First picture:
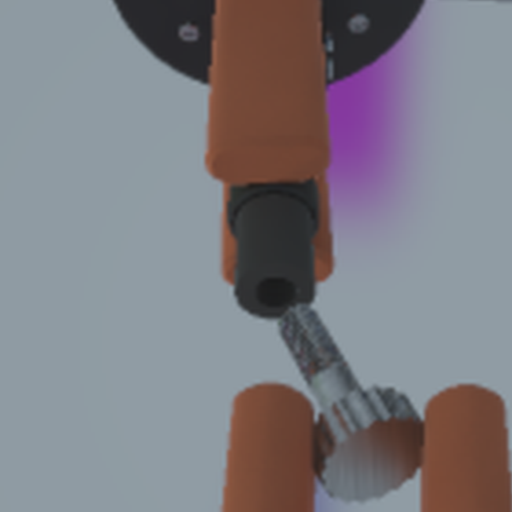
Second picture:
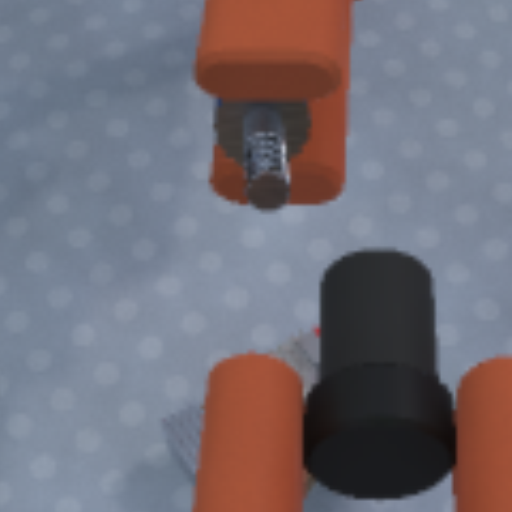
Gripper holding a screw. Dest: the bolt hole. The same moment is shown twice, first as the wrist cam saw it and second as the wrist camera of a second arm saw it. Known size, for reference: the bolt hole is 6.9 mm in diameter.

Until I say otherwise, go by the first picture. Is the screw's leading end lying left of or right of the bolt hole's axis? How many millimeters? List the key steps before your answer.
Tip at [297, 321], bolt hole at [275, 292]
Gap along the axis ≈ 18.9 mm
Pushed straight in, it lands at [293, 227]
Its miss has a component of 20.3 px right
Scale that way ≈ 6.5 px/mm
Offset = 20.3 / 6.5 = 3.1 mm
=> 3.1 mm right

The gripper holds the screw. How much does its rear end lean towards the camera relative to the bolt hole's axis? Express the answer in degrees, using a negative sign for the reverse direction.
7

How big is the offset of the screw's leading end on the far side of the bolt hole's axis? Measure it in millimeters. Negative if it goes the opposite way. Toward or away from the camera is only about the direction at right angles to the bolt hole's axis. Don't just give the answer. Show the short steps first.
The first picture: tip at [297, 321], bolt hole at [275, 292]
The second picture: tip at [268, 192], bolt hole at [377, 286]
Let g be the gap along the axis, d the offset away from the first picture's camera, and s the offset to the right in the first picture
s ≈ 3.1 mm
In the first picture it looks 4.0 mm out along the axis: 0.72 g + 0.69 d - 0.01 s = 4.0
In the second picture it looks -13.8 mm across the axis (right is positive): 1.0 d + 0.02 s = -13.8
Solving: g = 18.9 mm, d = -13.9 mm
=> -13.9

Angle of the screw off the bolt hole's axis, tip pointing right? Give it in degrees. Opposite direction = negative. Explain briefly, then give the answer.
Tip at [297, 321]
20 mm back along its center line: [353, 420]
If it were straight, that would be at [302, 441]
The difference has a component of 51.3 px right
At about 8.08 px/mm, that's 51.3 / 8.08 = 6.3 mm
Its rear end leans asin(6.3 / 20) = 18° that way, so its tip points left
=> -18
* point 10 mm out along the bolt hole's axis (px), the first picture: [276, 339]
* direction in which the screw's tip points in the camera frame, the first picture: [-0.39, -0.62, 0.68]
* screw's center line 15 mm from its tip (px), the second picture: [264, 144]
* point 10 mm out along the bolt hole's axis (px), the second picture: [376, 223]
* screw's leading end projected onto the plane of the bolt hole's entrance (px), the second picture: [260, 306]
